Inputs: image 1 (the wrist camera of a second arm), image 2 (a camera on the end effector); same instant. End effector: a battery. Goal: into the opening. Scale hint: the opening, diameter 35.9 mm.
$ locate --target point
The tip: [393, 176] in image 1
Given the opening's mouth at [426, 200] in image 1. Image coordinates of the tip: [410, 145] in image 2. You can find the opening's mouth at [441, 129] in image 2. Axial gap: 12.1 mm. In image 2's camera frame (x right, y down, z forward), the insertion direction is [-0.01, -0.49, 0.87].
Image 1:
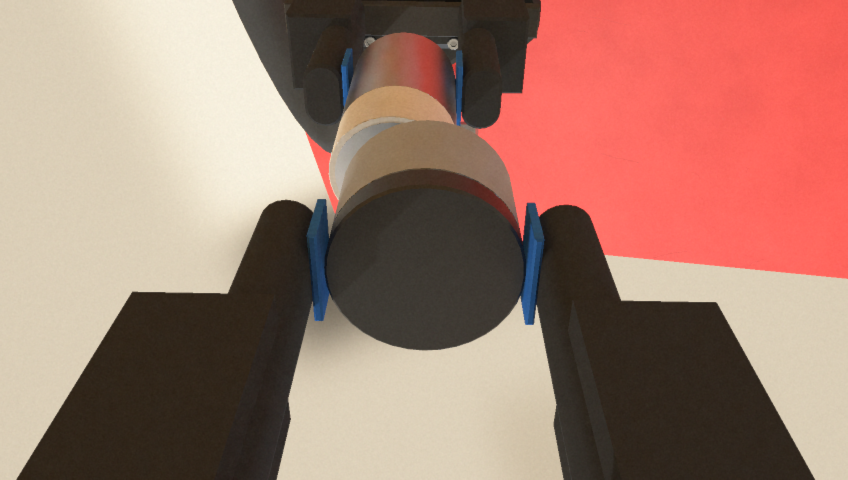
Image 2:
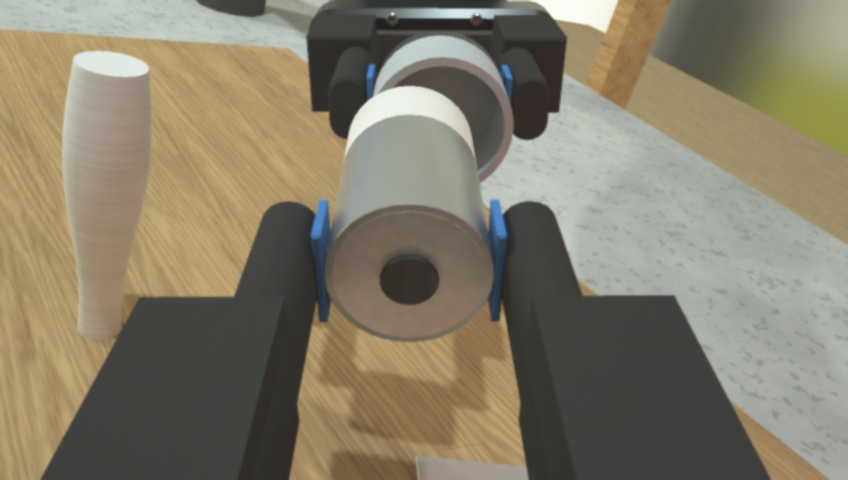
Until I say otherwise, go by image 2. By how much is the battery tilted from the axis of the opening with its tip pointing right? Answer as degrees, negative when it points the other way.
0
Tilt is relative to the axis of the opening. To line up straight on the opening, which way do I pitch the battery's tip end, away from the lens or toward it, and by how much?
Away from the lens, 3°
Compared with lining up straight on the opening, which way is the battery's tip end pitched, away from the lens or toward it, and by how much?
Toward the lens, 3°
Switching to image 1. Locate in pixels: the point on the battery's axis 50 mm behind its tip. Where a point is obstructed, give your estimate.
[402, 95]
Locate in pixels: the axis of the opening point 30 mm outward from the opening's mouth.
[428, 147]
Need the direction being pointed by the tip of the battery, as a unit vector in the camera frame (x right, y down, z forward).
[-0.02, 0.58, -0.82]
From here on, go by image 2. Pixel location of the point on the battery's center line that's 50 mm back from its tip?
[409, 247]
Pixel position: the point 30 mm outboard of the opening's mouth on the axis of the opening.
[444, 172]
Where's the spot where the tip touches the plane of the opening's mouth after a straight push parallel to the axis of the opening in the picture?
[410, 129]
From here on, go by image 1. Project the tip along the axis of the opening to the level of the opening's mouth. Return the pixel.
[390, 199]
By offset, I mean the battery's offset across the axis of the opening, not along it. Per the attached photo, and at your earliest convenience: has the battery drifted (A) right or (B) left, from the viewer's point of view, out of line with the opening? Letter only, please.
B
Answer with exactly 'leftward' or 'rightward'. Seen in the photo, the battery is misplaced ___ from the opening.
leftward
